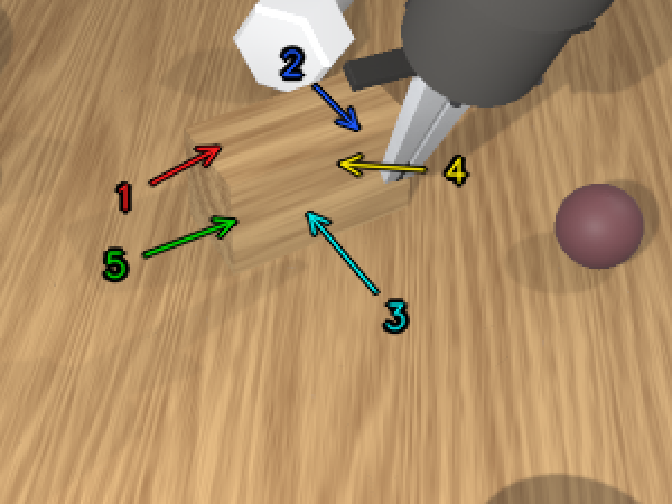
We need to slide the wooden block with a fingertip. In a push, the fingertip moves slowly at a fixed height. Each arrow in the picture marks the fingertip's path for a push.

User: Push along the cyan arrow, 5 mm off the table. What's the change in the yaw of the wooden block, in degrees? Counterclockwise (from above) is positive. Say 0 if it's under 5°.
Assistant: 0
